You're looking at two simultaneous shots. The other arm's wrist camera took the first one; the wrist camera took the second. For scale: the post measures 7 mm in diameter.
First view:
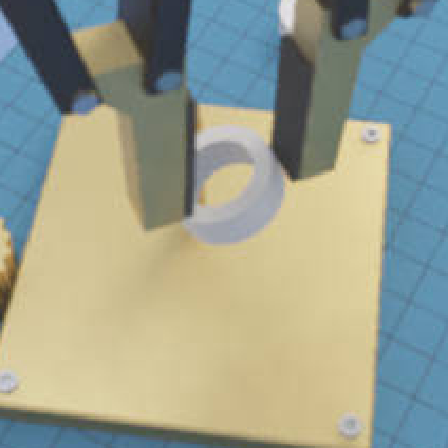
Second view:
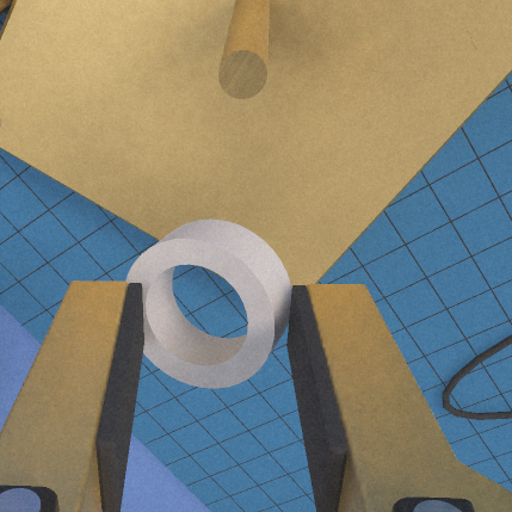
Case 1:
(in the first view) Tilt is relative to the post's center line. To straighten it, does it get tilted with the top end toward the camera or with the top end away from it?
Top toward

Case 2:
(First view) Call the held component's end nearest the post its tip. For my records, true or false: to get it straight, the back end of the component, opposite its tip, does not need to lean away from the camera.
True

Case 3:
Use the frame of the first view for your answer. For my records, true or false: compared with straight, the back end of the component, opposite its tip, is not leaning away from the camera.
False

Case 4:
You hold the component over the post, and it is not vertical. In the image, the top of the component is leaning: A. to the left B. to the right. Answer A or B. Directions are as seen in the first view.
A

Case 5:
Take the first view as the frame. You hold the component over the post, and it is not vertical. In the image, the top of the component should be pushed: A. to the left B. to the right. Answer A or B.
B

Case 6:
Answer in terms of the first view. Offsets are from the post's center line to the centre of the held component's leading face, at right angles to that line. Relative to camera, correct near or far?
Far

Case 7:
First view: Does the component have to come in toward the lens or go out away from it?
out

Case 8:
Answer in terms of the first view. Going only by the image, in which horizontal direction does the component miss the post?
Rightward
